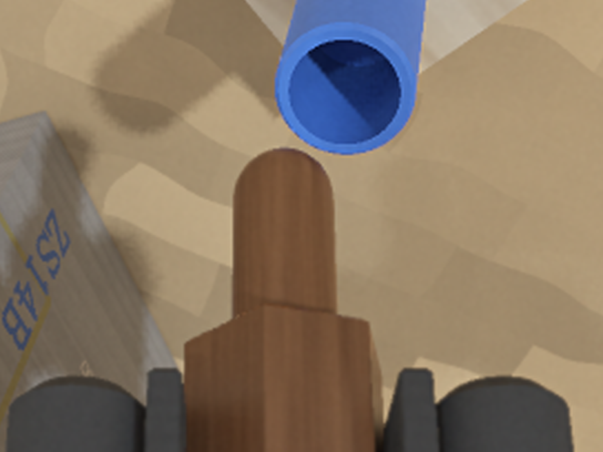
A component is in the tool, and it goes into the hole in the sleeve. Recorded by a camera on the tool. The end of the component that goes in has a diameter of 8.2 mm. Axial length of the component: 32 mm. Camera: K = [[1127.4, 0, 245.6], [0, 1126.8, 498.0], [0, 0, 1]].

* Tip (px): (282, 159)
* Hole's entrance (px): (344, 94)
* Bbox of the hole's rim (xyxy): [288, 39, 400, 144]
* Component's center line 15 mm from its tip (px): (285, 318)
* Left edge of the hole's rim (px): (289, 81)
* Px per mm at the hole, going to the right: 11.8
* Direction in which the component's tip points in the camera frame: [0.00, -0.93, 0.37]
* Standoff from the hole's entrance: 7.8 mm
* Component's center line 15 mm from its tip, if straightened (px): (255, 271)
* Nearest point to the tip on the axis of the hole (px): (334, 143)
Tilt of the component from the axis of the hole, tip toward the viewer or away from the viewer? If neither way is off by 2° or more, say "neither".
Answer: Toward
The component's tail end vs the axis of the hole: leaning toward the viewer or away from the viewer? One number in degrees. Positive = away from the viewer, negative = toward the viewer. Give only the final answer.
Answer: 18.6
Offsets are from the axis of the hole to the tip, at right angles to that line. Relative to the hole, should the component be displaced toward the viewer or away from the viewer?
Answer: Toward the viewer
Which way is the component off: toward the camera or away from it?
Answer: Away from the camera, 2.5 mm.
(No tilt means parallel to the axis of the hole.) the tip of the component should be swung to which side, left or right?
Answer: right
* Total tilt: 21.6°
